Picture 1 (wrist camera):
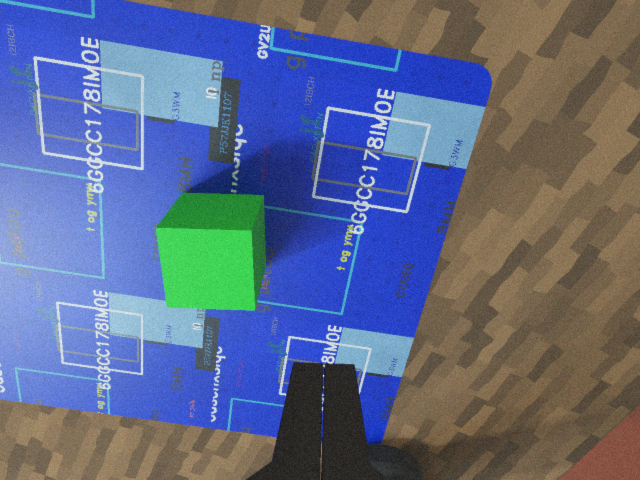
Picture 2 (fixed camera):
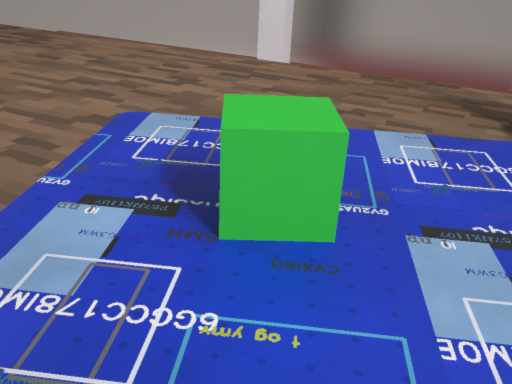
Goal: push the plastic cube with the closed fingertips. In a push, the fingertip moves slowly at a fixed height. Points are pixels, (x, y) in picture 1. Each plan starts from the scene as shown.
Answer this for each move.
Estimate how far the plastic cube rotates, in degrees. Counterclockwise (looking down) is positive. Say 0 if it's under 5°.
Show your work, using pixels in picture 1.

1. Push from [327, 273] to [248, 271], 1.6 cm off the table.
Center of mass: [217, 249]
Looking along the push, its line passes 2.1 cm left of the center of mass.
Pushing on the left turns it clockwise.
Answer: -34

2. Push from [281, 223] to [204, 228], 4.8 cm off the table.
Center of mass: [217, 249]
Looking along the push, its line passes 2.5 cm right of the center of mass.
Pushing on the right turns it counterclockwise.
Answer: 37

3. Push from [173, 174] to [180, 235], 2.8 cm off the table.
Center of mass: [217, 249]
Looking along the push, its line passes 2.1 cm right of the center of mass.
Pushing on the right turns it counterclockwise.
Answer: 18

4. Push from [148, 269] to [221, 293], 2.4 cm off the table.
Center of mass: [217, 249]
Looking along the push, its line passes 3.2 cm right of the center of mass.
Pushing on the right turns it counterclockwise.
Answer: 49
